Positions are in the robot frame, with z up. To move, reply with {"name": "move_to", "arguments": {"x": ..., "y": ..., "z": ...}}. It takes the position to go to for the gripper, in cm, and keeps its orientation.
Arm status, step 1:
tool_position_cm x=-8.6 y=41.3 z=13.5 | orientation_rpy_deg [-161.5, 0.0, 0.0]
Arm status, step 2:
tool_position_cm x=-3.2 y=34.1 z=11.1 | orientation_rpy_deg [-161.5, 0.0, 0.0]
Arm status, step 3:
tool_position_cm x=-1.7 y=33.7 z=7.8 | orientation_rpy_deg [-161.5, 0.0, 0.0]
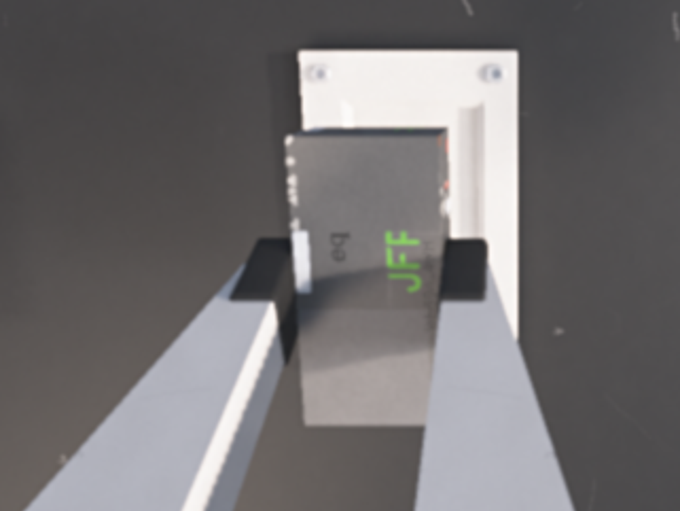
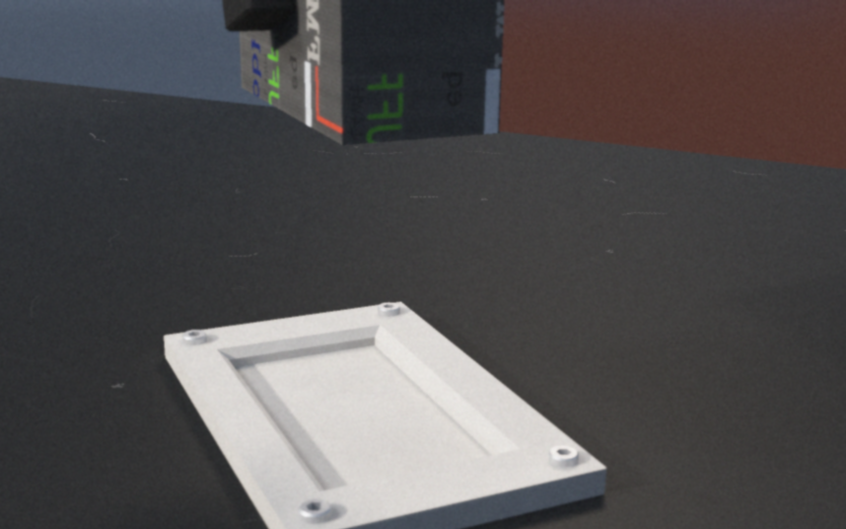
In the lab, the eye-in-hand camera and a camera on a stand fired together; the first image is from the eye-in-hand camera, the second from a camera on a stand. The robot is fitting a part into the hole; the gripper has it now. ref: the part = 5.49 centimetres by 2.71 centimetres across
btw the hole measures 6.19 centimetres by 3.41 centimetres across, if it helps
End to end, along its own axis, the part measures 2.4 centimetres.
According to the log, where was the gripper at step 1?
x=-8.6 y=41.3 z=13.5
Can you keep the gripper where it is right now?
{"name": "move_to", "arguments": {"x": -1.7, "y": 33.7, "z": 7.8}}
